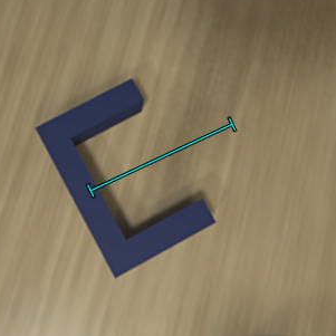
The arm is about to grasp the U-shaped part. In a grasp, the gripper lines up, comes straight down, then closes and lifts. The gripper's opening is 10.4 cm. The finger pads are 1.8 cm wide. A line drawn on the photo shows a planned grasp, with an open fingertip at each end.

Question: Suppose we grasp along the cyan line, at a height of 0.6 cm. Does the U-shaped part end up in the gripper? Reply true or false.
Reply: false
